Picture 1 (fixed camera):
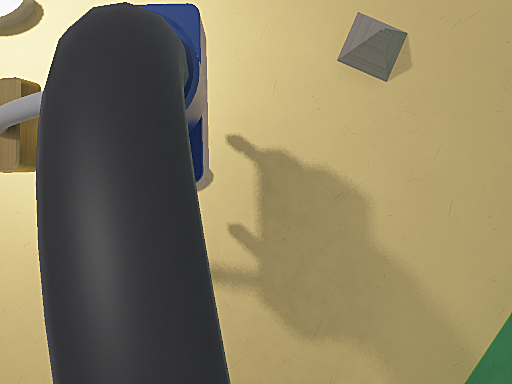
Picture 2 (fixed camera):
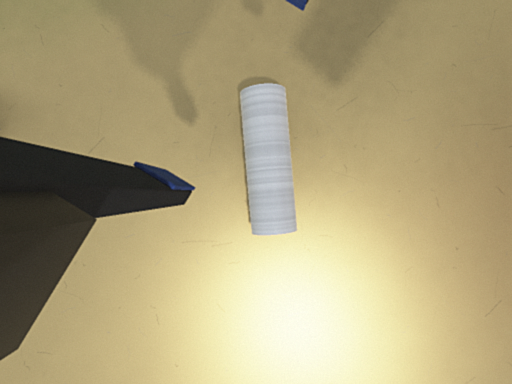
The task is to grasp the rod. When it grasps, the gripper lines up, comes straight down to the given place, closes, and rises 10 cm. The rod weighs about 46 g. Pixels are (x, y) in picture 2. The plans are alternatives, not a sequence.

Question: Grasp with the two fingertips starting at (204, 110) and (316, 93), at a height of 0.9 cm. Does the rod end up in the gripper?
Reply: Yes.

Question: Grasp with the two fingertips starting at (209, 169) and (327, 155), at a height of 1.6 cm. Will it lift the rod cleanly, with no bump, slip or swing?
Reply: Yes

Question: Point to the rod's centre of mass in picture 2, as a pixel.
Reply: (268, 161)

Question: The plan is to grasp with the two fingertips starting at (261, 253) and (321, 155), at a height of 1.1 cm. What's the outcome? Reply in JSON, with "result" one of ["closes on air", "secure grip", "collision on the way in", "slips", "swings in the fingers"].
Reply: {"result": "slips"}

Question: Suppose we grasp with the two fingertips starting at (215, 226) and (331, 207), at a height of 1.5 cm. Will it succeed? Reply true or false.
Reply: true

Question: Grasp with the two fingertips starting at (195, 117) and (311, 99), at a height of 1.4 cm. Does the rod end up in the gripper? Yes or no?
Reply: Yes

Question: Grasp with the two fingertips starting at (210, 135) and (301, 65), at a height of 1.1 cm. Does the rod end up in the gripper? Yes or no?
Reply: No

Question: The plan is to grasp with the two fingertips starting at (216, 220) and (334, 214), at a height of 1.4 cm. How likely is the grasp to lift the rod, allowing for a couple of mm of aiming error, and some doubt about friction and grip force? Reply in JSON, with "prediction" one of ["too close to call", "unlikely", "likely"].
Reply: {"prediction": "likely"}

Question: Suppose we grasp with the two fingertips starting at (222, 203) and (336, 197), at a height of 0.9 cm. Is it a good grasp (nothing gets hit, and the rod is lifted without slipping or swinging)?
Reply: Yes
